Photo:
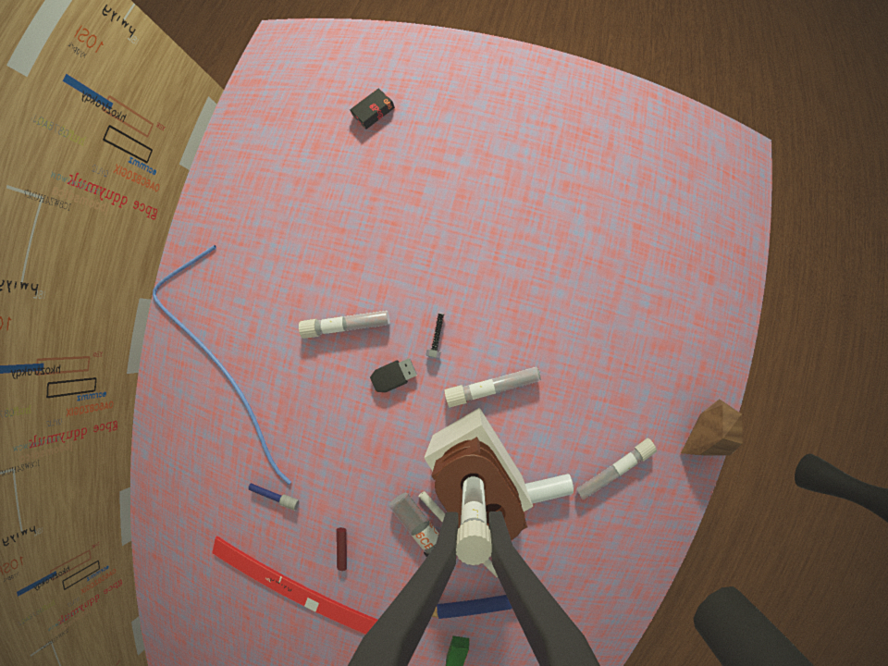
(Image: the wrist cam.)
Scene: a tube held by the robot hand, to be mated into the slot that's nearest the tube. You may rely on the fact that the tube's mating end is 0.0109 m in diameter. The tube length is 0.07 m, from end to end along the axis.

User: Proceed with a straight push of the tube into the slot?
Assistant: Yes. It's lined up and straight, so push it straight in.
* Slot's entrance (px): (473, 484)
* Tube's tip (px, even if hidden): (473, 485)
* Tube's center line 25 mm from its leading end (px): (473, 504)
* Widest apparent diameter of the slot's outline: 26 px
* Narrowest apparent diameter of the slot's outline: 23 px
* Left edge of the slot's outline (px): (460, 485)
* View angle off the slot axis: 21°
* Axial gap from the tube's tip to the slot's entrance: 1.9 mm
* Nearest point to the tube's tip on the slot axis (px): (473, 486)
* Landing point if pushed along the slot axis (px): (473, 484)
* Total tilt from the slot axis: 0°
